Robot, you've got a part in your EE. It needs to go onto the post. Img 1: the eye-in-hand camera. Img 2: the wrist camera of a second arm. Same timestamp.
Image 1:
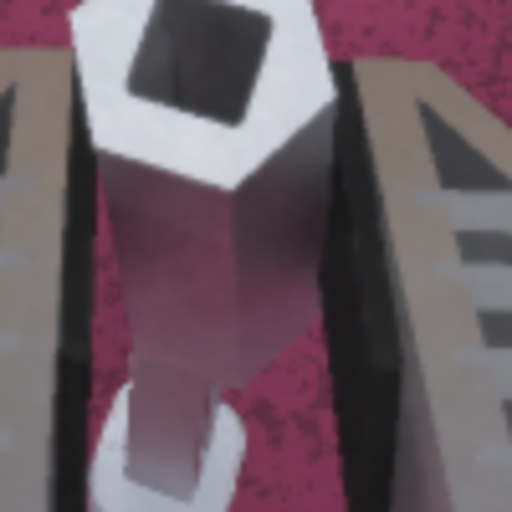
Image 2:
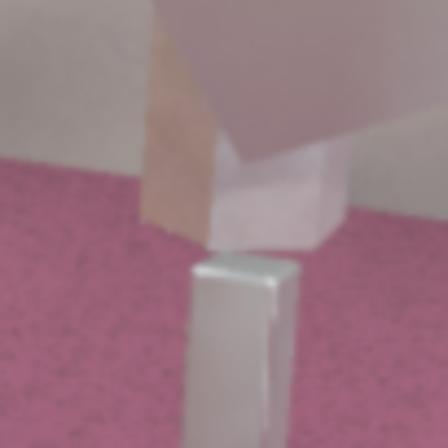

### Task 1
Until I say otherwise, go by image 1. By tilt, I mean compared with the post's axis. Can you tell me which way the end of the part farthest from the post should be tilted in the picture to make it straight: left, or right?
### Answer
Right
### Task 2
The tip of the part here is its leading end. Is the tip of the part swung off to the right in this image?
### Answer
Yes.
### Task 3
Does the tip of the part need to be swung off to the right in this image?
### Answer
No.
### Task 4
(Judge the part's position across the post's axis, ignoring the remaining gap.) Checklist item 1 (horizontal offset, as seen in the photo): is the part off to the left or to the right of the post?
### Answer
Right
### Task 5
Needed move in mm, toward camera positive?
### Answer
1 mm
